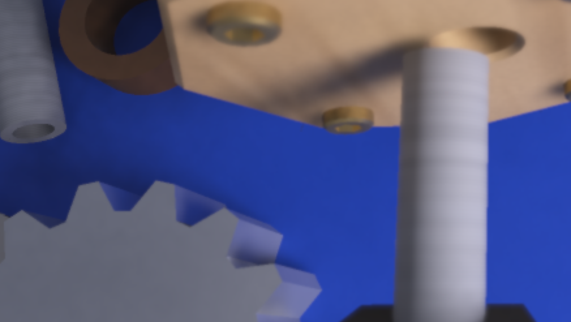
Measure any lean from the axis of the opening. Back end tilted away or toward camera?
away
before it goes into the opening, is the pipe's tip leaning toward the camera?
yes
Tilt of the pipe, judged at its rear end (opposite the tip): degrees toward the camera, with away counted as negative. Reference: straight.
-5°
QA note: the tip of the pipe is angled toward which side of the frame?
Right
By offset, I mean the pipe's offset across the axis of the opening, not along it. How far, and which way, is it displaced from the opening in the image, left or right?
3.2 mm left
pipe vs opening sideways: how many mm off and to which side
3.2 mm, left
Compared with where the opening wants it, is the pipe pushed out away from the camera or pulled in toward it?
Pulled in
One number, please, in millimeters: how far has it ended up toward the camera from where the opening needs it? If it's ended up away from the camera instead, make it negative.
+1.7 mm
